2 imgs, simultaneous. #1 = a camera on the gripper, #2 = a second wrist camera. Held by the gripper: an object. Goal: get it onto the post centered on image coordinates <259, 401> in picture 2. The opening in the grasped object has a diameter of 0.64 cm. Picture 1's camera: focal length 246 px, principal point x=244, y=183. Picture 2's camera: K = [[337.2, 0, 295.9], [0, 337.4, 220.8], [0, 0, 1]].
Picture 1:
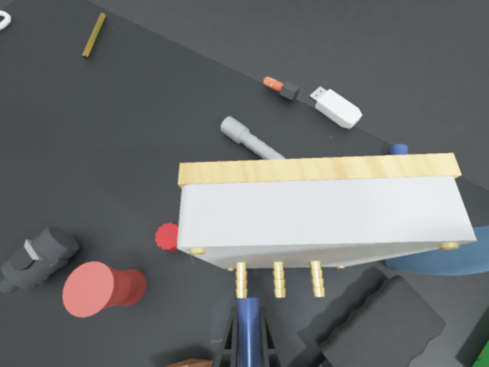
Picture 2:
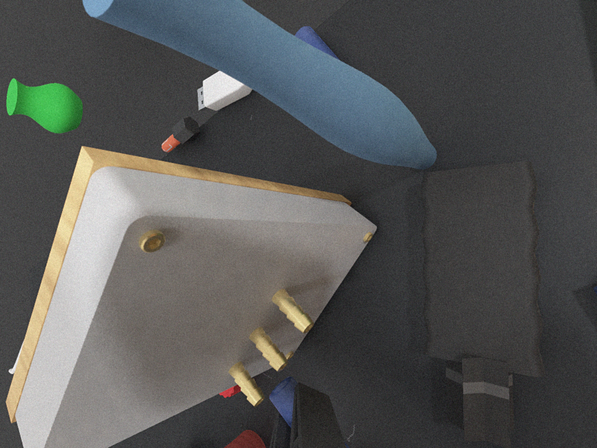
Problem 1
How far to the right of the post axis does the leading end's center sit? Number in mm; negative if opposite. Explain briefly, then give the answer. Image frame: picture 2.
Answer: Leading end at x=280, y=387, post at x=259, y=401
Gap along the axis ≈ 0.2 mm
Pushed straight on, it lands at x=280, y=386
Its miss has a component of 25.8 px to the right
Scale that way ≈ 2.89 px/mm
Offset = 25.8 / 2.89 = 8.9 mm
Answer: +8.9

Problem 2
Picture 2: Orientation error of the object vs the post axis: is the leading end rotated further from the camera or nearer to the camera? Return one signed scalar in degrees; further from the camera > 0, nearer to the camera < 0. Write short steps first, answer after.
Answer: If it were straight, the object would be seen about 77° from end-on
It's seen about 77° from end-on
Its rear end leans 77 - 77 = 0°
Answer: 0

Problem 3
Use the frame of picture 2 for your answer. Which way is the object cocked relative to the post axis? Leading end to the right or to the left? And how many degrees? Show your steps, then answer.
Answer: Leading end at x=280, y=387
10 mm back along its center line: x=297, y=409
If it were straight, that would be at x=297, y=409
The difference has a component of 0.0 px to the left
At about 2.91 px/mm, that's 0.0 / 2.91 = 0.0 mm
Its rear end leans asin(0.0 / 10) = 0° that way
Answer: 0 deg

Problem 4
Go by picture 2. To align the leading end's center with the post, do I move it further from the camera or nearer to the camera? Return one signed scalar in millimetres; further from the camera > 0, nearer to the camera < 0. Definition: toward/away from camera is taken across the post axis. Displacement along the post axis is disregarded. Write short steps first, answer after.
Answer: Picture 2: leading end at x=280, y=387, post at x=259, y=401
Picture 1: leading end at x=248, y=296, post at x=241, y=297
Let g be the gap along the axis, d the offset away from picture 2's camera, and s the offset to the right in picture 2
s ≈ 8.9 mm
In picture 2 it looks 1.2 mm out along the axis: 0.97 g + 0.24 d - 0.01 s = 1.2
In picture 1 it looks 3.5 mm across the axis (right is positive): -0.67 d + 0.75 s = 3.5
Solving: g = 0.2 mm, d = 4.7 mm
Answer: -4.7
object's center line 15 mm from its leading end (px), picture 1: x=249, y=330
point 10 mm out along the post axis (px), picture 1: x=242, y=321
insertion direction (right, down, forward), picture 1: [-0.02, -0.93, 0.38]
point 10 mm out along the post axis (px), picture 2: x=276, y=426
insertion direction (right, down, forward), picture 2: [-0.65, -0.57, 0.51]
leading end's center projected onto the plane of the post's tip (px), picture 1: x=248, y=296
